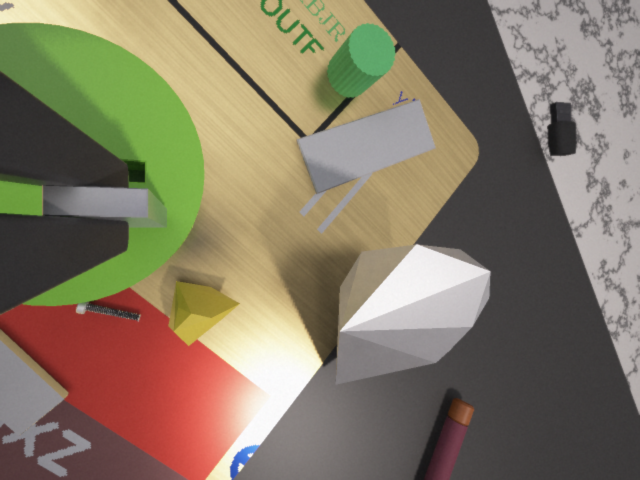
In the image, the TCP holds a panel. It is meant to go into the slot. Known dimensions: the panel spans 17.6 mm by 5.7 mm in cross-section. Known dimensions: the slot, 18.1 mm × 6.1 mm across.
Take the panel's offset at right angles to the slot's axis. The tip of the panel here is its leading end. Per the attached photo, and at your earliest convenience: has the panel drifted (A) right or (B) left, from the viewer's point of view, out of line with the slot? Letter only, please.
A
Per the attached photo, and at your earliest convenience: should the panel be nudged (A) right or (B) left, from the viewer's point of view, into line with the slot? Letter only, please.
B
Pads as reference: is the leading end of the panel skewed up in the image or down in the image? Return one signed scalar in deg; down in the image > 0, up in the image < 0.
+1.2
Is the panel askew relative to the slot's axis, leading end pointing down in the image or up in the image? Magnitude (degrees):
1.1° down
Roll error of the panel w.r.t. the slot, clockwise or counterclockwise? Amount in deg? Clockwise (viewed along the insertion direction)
1.0° counterclockwise
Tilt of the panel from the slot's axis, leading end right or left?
right
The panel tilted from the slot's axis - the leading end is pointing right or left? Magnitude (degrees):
2.2° right
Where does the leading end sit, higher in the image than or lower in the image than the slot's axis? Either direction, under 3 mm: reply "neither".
lower
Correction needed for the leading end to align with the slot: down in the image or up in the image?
up
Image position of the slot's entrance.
(110, 169)
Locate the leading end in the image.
(134, 217)
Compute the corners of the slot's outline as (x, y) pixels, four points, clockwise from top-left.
(74, 156), (145, 161), (144, 182), (73, 178)
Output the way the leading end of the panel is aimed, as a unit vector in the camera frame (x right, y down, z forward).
[-0.30, 0.02, 0.95]
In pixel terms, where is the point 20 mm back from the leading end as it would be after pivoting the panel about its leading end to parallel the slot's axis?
(122, 212)
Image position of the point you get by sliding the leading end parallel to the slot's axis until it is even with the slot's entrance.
(135, 218)
